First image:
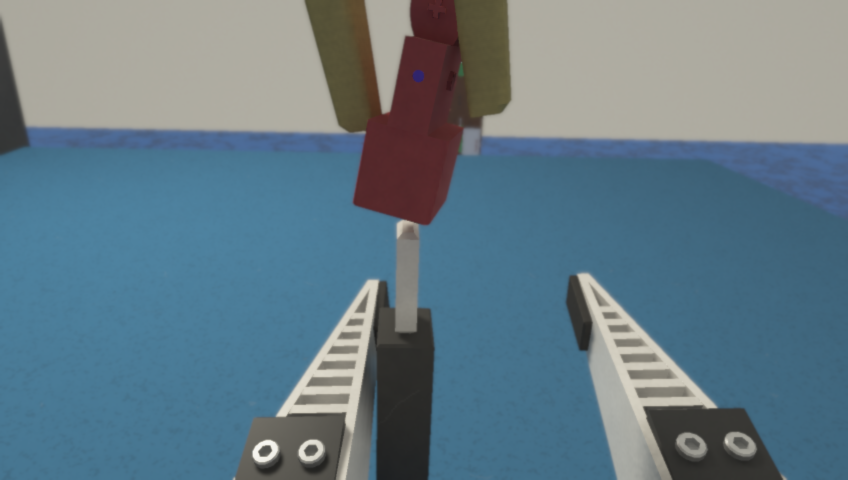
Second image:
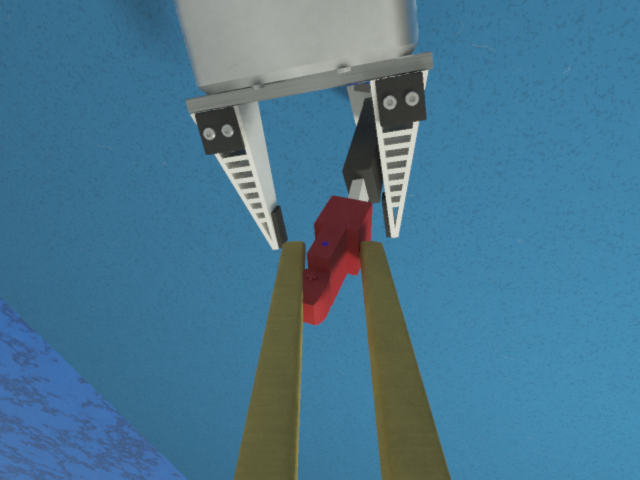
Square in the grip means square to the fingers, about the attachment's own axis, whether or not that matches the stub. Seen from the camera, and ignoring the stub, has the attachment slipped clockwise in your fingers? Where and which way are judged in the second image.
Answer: No

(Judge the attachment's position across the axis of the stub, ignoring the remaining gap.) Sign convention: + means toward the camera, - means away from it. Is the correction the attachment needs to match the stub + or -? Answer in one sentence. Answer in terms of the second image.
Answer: The correction is -.

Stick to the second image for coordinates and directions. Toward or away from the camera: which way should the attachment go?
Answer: Away from the camera

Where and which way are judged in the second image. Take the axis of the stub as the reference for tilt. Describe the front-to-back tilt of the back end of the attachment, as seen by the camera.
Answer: Leaning away from the camera

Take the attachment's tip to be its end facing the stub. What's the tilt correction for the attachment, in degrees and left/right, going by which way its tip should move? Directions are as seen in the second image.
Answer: 10° left

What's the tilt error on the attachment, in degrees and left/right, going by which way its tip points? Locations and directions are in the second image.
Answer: 10° right

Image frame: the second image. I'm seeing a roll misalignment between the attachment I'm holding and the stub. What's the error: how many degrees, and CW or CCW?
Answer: 14° CW

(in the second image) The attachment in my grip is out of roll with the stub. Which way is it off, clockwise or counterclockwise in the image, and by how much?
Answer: Clockwise, by 14°.

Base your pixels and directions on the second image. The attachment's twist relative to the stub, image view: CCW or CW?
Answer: CW
